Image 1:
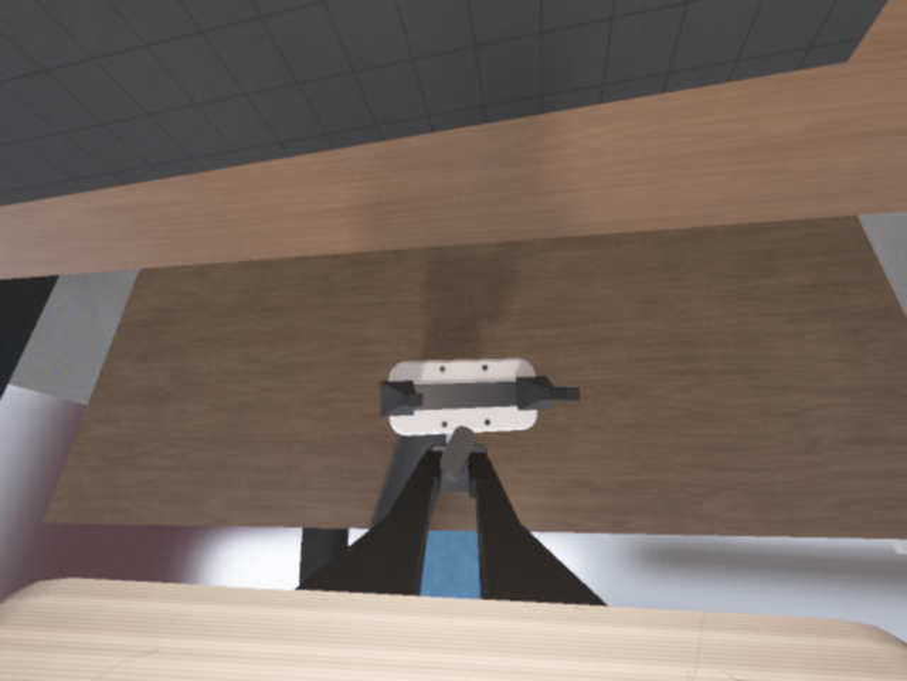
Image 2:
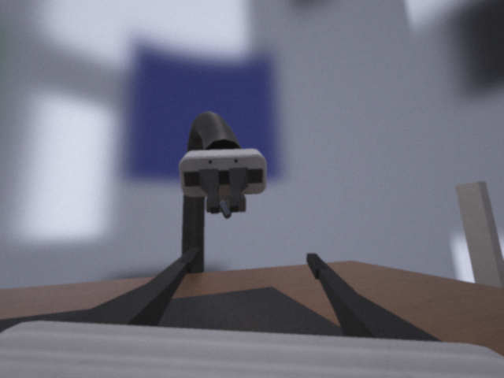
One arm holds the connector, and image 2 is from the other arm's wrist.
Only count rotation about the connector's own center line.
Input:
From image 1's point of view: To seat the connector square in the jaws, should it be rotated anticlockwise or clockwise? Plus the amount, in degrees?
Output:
anticlockwise, 23 deg
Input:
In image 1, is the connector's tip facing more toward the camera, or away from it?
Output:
away
